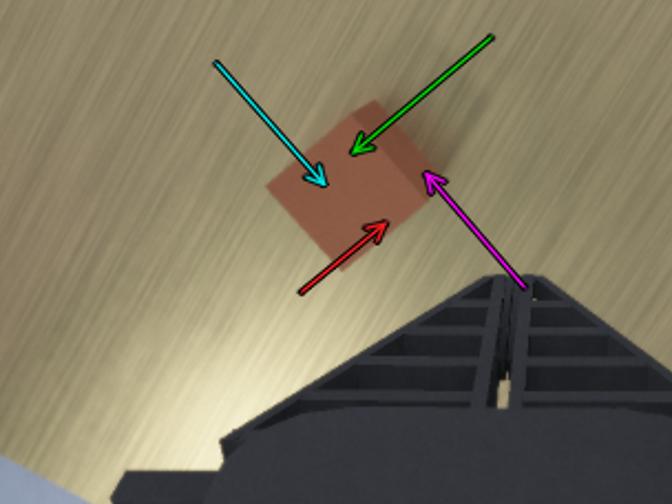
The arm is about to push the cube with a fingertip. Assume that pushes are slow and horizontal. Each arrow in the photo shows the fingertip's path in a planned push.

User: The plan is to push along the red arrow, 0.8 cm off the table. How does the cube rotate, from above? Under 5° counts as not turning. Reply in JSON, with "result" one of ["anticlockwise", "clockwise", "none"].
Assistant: {"result": "anticlockwise"}
